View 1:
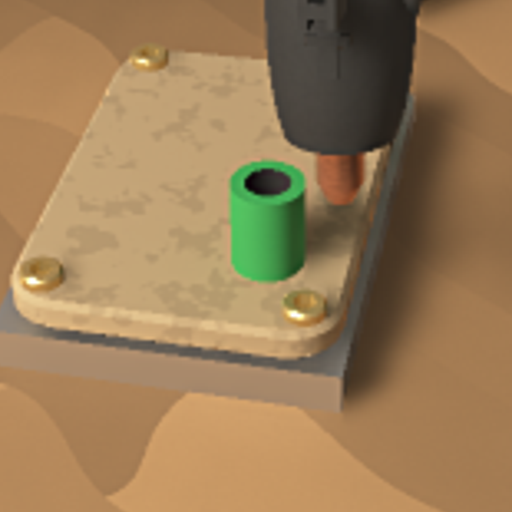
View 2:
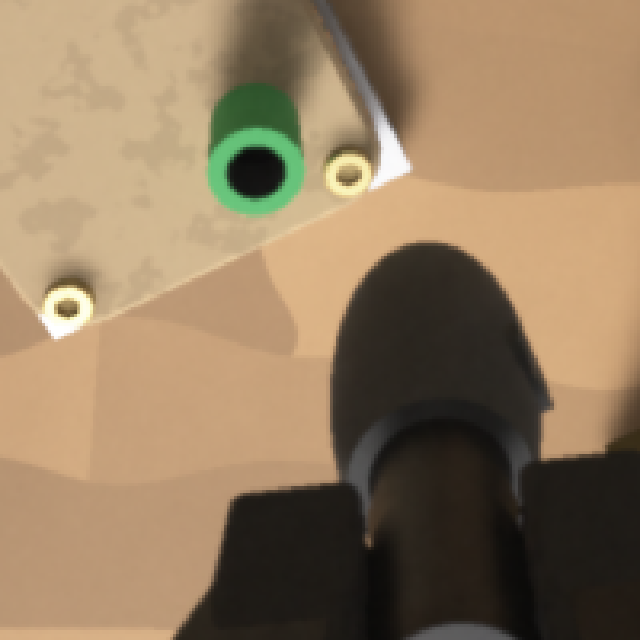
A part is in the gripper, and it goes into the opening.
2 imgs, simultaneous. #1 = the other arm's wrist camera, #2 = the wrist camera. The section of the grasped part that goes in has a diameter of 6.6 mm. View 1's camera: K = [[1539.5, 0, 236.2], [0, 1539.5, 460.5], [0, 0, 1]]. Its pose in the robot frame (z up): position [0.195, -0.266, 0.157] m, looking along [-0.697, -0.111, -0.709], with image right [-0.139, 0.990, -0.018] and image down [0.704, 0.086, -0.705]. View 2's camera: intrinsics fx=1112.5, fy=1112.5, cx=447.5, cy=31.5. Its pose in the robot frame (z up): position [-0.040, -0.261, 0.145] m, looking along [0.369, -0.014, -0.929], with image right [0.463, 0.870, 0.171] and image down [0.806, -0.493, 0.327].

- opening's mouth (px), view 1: (267, 182)
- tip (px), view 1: (340, 198)
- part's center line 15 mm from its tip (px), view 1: (340, 90)
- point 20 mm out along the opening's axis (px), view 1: (267, 60)
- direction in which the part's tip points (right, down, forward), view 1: [0.04, 0.82, 0.58]
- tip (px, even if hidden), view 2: (424, 269)
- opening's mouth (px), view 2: (256, 172)
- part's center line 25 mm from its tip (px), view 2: (433, 384)
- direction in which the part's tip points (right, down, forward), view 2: [-0.05, -0.21, 0.98]
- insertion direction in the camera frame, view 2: [-0.17, -0.33, 0.93]
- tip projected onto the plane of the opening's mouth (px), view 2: (412, 227)
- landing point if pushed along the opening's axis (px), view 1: (338, 257)
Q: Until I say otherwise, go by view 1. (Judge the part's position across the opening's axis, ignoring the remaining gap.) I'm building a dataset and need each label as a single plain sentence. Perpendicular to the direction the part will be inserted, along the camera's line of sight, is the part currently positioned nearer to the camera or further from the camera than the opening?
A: It is positioned nearer to the camera.
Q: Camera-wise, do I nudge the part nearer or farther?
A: farther
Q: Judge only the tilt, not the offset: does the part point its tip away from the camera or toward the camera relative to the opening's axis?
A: toward
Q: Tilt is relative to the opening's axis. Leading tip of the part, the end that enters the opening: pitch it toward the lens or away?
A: Away
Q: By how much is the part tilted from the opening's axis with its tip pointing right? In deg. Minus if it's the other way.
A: 1
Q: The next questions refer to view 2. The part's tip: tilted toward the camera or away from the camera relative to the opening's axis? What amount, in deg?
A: away, 8 degrees
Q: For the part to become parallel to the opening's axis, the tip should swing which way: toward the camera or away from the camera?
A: toward
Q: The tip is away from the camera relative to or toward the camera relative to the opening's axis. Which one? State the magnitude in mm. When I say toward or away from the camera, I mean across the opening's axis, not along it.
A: away, 10.9 mm
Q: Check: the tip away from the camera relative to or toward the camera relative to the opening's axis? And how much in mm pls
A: away, 10.9 mm
